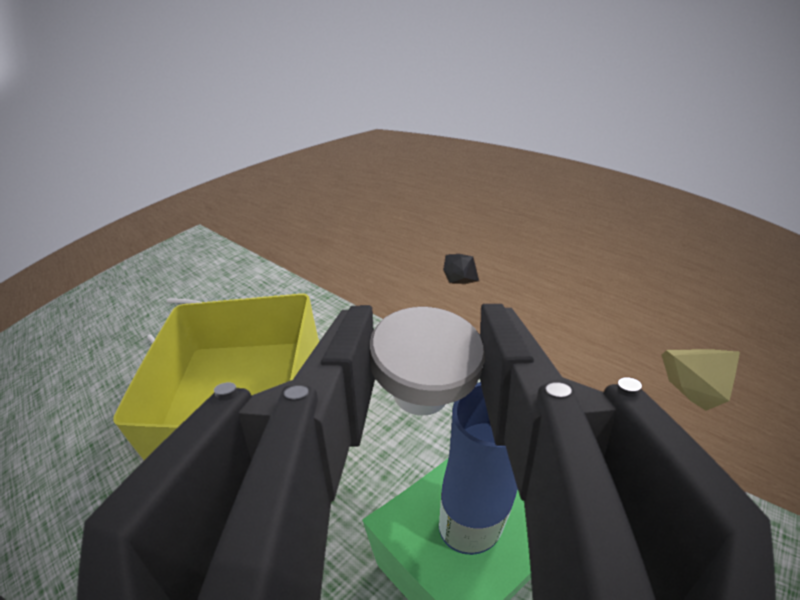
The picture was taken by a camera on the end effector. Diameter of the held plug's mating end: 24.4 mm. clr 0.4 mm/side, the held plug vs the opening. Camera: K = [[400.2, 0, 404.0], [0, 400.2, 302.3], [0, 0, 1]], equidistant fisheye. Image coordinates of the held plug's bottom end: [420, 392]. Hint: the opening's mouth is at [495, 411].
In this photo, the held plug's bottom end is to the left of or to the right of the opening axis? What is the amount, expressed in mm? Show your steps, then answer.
Bottom at [420, 392], opening at [495, 411]
Gap along the axis ≈ 2.5 mm
Pushed straight in, it lands at [420, 397]
Its miss has a component of 75.3 px left
Scale that way ≈ 3.02 px/mm
Offset = 75.3 / 3.02 = 24.9 mm
Final answer: 24.9 mm left
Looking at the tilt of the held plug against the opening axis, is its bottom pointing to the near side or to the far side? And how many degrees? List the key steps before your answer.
If it were straight, the held plug would be seen about 42° from end-on
It's seen about 39° from end-on
Its upper end leans 42 - 39 = 3° to the near side, so its bottom points to the far side
Final answer: 3 degrees to the far side
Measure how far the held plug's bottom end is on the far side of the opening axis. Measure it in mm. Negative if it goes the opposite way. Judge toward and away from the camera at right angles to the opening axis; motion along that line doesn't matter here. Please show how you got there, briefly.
Bottom at [420, 392], opening at [495, 411]
Gap along the axis ≈ 2.5 mm
Pushed straight in, it lands at [420, 397]
Its miss has a component of 9.1 px to the far side
Scale that way ≈ 2.28 px/mm
Offset = 9.1 / 2.28 = 4.0 mm
Final answer: 4.0
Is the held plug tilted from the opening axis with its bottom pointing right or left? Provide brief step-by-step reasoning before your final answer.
Bottom at [420, 392]
20 mm back along its center line: [427, 351]
If it were straight, that would be at [419, 347]
The difference has a component of 8.3 px right
At about 3.34 px/mm, that's 8.3 / 3.34 = 2.5 mm
Its upper end leans asin(2.5 / 20) = 7° that way, so its bottom points left
Final answer: Left
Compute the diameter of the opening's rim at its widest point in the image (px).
76
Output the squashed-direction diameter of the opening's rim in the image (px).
58
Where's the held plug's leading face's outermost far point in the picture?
[424, 371]
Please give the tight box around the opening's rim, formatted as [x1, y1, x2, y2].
[457, 383, 532, 442]
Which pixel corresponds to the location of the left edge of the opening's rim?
[456, 409]
